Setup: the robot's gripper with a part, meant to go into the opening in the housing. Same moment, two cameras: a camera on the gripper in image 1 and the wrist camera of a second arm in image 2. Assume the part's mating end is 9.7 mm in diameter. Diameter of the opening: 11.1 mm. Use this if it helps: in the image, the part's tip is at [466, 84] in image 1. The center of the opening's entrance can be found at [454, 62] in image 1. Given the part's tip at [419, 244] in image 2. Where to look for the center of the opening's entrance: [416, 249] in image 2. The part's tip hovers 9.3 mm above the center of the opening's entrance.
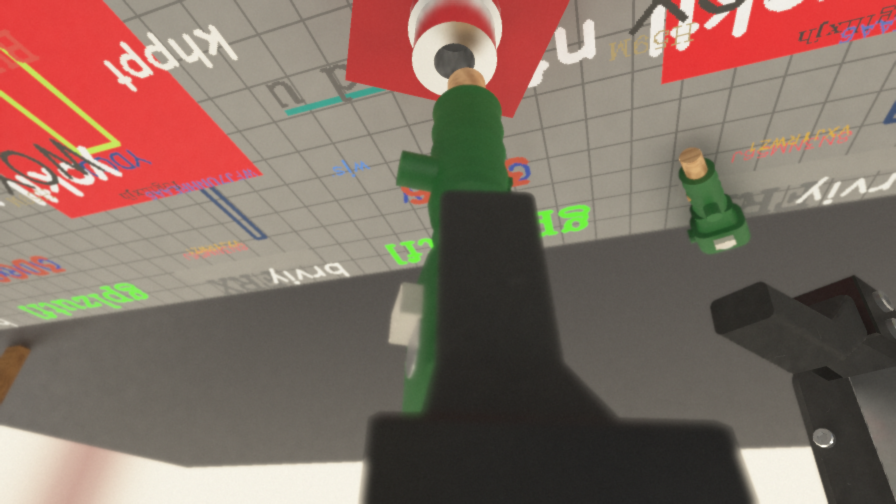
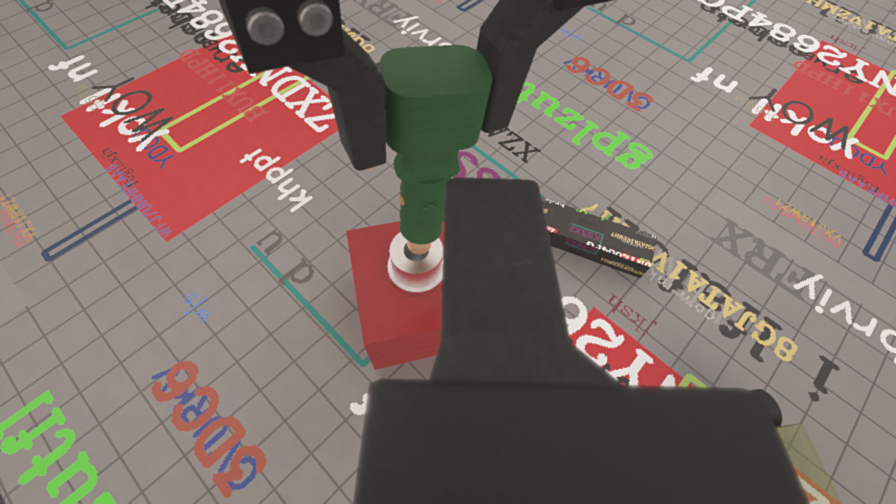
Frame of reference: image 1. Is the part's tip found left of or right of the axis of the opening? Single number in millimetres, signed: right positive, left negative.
3

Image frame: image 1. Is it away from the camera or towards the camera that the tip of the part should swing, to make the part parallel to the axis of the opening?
towards

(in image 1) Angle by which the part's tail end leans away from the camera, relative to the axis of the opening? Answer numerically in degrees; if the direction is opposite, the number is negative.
-5

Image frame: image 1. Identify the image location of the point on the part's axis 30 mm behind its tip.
[468, 162]

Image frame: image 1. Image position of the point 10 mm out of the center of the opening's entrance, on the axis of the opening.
[453, 85]

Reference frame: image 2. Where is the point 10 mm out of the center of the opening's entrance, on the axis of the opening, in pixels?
[415, 237]

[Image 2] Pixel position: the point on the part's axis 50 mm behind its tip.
[427, 158]

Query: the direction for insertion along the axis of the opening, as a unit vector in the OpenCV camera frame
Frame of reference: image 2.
[-0.04, 0.49, 0.87]

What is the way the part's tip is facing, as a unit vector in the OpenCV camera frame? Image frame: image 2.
[-0.11, 0.51, 0.85]

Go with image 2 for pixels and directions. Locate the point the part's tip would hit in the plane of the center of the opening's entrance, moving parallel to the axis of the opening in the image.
[419, 255]

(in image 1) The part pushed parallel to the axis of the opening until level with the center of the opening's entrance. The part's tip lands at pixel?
[466, 62]

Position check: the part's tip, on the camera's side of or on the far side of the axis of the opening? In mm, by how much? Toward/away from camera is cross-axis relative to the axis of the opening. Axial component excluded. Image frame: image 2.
camera's side, 3 mm

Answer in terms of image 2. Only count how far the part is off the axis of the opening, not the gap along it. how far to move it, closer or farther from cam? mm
farther, 3 mm

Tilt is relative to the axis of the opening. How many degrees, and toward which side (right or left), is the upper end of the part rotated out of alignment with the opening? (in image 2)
4° to the right

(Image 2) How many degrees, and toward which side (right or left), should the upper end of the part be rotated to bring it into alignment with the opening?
4° to the left
